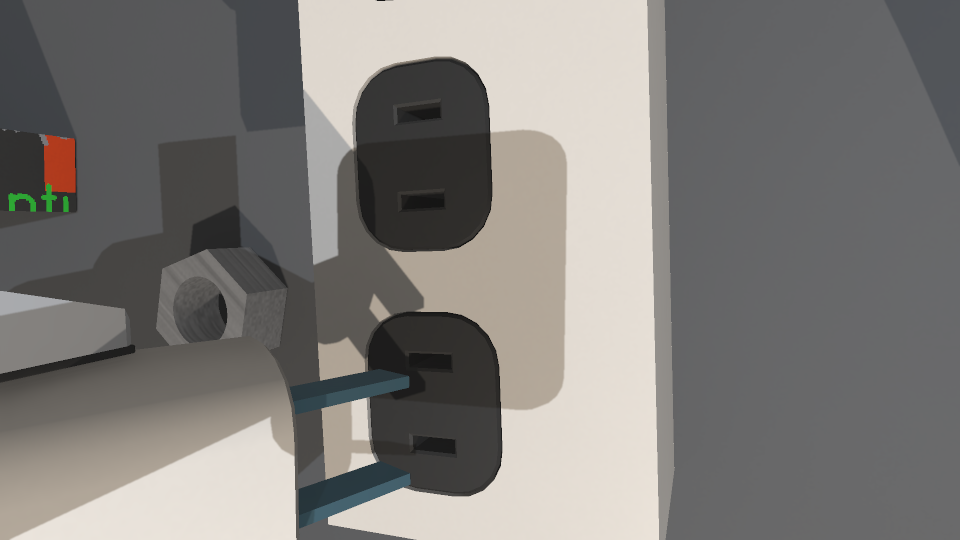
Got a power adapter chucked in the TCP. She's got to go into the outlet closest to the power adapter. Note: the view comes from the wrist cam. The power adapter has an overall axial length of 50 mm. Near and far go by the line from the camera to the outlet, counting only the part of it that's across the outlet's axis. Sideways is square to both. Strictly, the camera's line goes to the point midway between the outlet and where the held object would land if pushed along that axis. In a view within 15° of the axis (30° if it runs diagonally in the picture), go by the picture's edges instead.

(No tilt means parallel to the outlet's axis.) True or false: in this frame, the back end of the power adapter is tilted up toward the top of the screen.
True
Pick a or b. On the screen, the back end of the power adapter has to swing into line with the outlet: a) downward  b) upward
a
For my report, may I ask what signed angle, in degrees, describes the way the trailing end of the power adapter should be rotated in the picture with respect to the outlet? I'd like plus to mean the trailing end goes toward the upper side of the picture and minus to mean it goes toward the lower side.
-13°
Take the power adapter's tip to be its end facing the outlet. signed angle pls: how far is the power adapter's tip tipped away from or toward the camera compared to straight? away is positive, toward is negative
-18°
